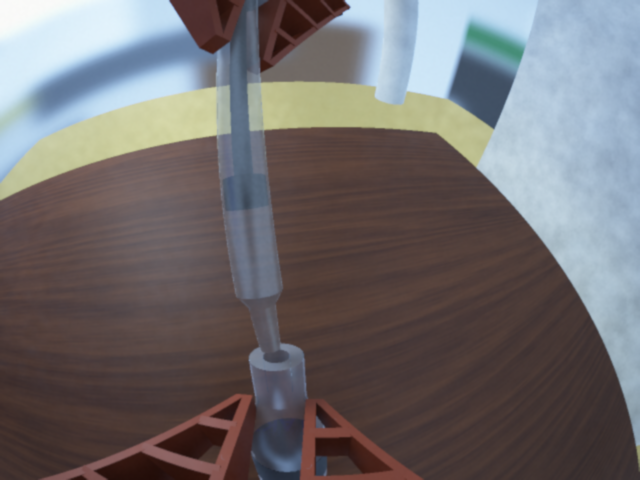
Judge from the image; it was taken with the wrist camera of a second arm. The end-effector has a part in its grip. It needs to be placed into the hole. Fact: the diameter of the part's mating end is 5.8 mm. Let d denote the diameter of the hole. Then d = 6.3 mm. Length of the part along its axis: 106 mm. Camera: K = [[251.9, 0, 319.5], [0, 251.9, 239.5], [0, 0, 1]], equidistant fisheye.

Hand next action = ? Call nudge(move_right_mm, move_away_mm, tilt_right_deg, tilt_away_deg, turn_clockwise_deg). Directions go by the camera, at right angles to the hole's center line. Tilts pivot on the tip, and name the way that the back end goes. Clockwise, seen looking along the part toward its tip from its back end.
nudge(1.1, 1.1, 5, -1, 0)
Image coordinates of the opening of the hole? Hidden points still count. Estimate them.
[276, 355]
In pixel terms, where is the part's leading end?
[270, 347]
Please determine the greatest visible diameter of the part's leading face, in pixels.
21 px
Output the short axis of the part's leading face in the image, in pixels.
9 px
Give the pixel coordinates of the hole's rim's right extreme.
[289, 354]
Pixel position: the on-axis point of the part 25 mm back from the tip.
[250, 235]
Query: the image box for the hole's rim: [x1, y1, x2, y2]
[262, 349, 289, 362]
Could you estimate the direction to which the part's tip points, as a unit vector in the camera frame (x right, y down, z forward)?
[0.12, 0.99, 0.08]
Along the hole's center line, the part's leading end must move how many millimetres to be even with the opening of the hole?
2.9 mm
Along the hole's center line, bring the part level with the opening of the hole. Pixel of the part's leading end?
[271, 358]
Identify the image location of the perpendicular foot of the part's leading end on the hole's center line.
[275, 345]
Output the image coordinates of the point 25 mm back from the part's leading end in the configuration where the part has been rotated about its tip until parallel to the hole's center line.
[262, 234]
